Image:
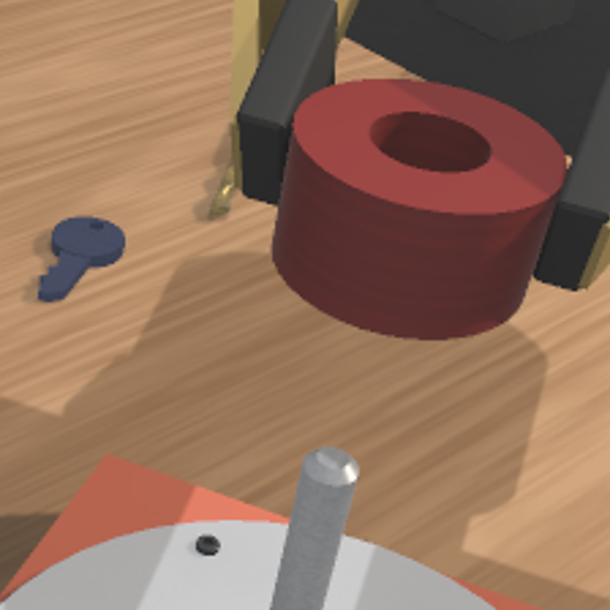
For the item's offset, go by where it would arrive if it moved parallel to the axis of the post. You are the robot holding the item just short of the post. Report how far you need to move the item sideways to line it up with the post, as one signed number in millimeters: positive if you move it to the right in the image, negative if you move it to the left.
-1.9 mm

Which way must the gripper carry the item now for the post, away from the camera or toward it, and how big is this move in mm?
Toward the camera, 1.1 mm.
